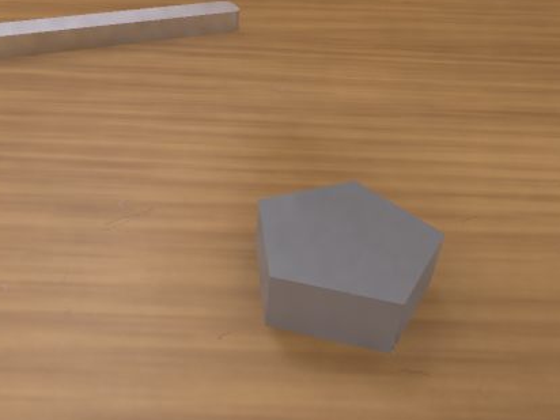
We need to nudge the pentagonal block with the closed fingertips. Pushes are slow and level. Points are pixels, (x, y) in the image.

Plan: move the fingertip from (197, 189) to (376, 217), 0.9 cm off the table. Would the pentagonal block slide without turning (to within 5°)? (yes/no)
no

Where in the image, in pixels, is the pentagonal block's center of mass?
(341, 258)

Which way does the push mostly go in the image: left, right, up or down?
right
